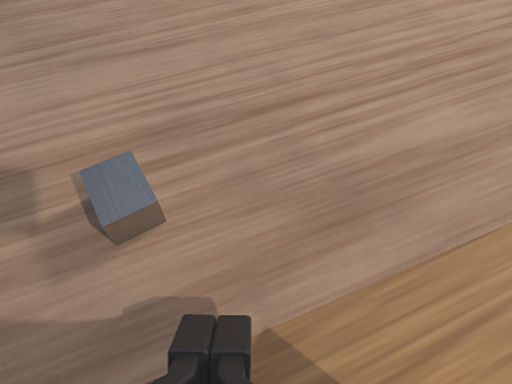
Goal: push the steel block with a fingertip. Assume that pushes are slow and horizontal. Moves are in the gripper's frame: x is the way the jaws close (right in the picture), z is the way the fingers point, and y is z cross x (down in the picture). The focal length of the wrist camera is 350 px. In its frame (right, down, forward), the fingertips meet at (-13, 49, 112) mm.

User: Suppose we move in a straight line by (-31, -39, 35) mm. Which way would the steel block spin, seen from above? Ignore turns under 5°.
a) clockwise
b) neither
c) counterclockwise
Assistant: c
